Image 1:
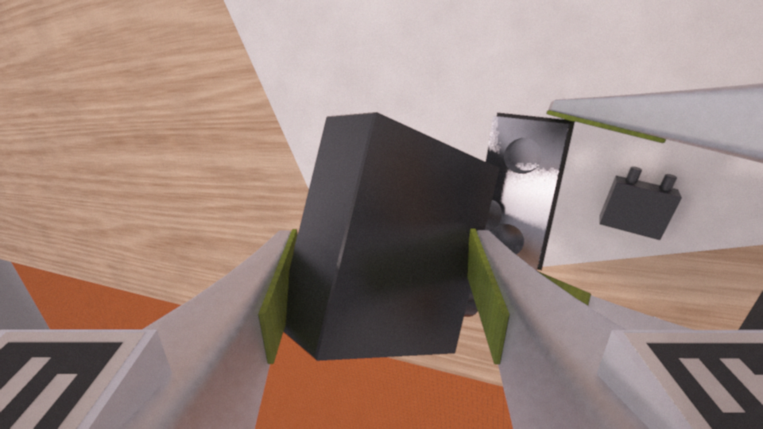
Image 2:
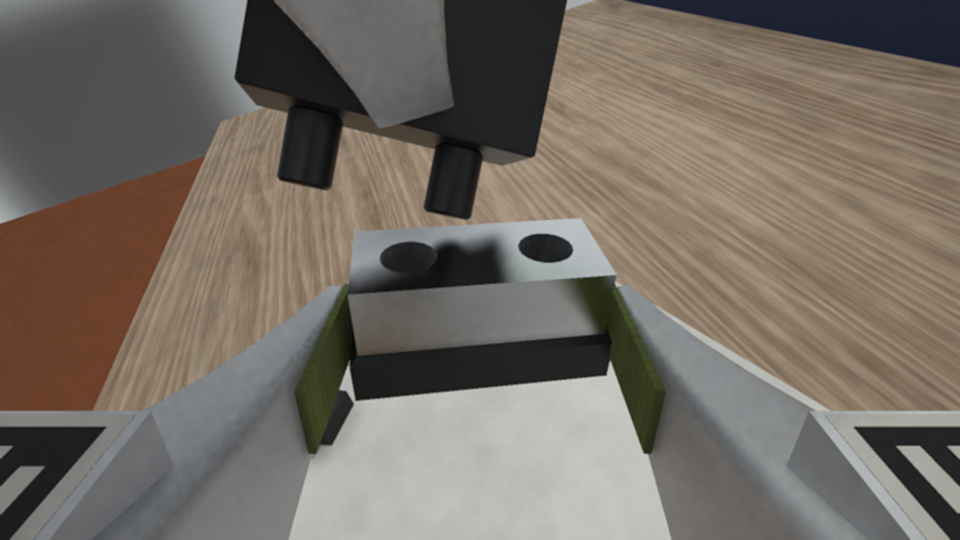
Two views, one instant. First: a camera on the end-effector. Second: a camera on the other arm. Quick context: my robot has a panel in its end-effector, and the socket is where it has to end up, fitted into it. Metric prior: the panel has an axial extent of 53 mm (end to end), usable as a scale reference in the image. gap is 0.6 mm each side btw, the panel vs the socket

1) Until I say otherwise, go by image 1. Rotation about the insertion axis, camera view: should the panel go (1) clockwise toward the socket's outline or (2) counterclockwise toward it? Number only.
1
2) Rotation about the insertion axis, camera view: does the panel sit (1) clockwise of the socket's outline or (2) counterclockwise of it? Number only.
2
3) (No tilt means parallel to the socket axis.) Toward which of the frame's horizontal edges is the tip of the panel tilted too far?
Toward the bottom edge
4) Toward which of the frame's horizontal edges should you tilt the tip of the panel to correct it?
Toward the top edge
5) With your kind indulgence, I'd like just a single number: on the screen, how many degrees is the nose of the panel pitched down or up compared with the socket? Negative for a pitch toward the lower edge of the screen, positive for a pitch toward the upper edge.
-18°
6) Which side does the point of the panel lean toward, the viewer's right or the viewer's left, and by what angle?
The viewer's right, 26°
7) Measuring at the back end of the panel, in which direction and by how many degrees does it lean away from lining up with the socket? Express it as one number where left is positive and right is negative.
+26°
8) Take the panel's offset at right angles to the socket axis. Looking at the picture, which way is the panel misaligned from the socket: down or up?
Down
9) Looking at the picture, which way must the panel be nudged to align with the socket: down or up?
Up
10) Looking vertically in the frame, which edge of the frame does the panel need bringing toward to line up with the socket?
The top edge
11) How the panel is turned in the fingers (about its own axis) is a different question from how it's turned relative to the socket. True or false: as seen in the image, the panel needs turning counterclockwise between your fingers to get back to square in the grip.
True
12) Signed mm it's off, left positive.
7.4 mm
